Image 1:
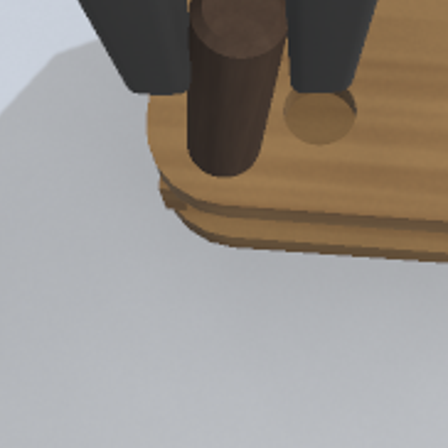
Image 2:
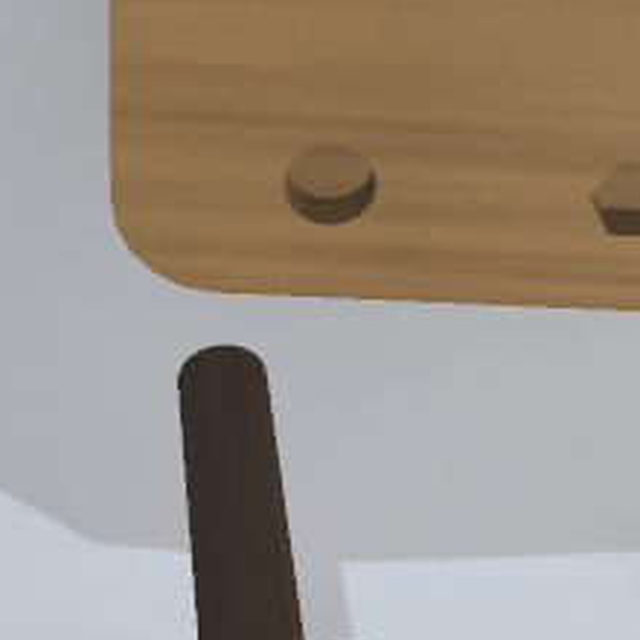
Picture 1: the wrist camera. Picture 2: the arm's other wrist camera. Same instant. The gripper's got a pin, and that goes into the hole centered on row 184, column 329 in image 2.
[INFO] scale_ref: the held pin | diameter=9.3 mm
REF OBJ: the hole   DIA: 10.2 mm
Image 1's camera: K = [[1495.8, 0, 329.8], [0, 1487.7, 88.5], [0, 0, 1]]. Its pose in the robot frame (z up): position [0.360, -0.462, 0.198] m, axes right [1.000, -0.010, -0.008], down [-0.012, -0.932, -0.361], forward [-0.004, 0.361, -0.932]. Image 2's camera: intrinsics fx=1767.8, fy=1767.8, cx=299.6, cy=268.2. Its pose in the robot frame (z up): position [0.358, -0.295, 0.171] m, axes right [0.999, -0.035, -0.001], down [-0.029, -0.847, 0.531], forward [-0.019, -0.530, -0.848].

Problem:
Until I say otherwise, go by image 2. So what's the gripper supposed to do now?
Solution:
Tilt the pin's tail end 6.3° left and 5.5° towards the camera, pivoting on its tip. Shift the pin 11.1 mm right and 11.9 mm towards the camera. Then guide it straight in.
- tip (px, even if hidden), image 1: (223, 143)
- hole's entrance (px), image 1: (319, 110)
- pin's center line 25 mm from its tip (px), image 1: (230, 91)
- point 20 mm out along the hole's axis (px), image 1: (317, 56)
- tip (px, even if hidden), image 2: (221, 372)
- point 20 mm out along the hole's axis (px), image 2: (332, 283)
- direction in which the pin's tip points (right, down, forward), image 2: [-0.11, -0.61, 0.79]
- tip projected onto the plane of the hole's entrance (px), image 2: (228, 274)
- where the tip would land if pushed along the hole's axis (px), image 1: (234, 188)
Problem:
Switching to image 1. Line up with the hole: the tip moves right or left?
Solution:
right
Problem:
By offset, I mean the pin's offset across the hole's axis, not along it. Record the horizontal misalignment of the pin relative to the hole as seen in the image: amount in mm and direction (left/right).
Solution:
13.1 mm left
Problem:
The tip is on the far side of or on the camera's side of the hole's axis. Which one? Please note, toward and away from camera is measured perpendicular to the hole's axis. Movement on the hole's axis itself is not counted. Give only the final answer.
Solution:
camera's side
